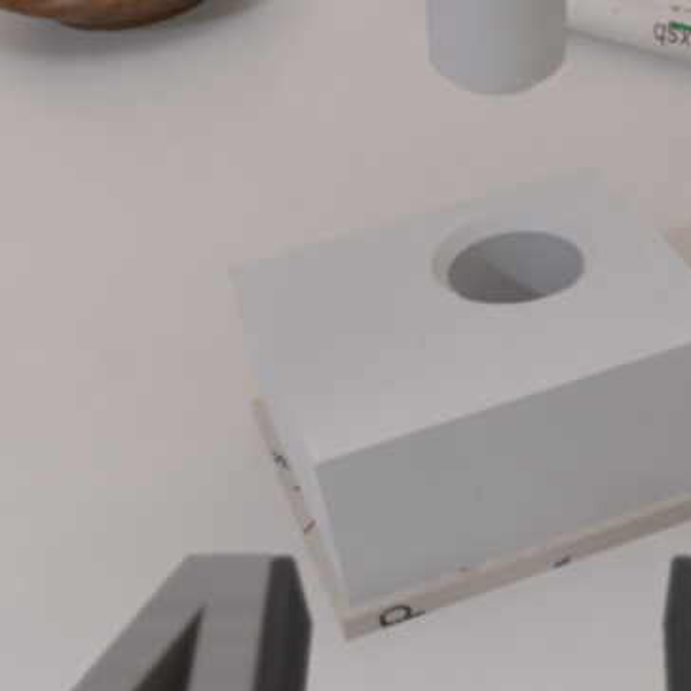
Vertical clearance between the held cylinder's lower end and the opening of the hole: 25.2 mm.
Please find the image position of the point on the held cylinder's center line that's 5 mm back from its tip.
[496, 28]

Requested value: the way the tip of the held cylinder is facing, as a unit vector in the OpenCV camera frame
[0.00, 0.68, 0.73]

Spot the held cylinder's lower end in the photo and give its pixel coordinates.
[498, 66]

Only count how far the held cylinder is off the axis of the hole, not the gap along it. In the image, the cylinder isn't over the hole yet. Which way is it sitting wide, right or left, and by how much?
Right, 0.9 mm

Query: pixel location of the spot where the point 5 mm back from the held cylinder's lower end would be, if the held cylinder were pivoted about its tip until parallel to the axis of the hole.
[493, 26]

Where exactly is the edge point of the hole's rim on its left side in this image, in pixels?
[445, 264]

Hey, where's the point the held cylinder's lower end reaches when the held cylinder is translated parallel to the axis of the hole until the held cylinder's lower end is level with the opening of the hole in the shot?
[520, 248]

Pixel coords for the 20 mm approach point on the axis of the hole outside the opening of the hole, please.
[495, 113]

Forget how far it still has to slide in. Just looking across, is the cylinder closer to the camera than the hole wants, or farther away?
farther away

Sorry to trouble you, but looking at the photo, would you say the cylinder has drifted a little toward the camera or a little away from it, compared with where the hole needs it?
away

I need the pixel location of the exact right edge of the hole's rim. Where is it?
[582, 247]

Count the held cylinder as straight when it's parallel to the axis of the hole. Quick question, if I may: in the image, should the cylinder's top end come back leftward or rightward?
It should come back 5° leftward.

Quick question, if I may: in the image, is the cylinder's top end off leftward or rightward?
It is off 5° rightward.

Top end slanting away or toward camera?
toward

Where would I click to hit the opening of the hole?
[514, 255]

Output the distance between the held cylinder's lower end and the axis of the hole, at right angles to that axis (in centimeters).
0.18
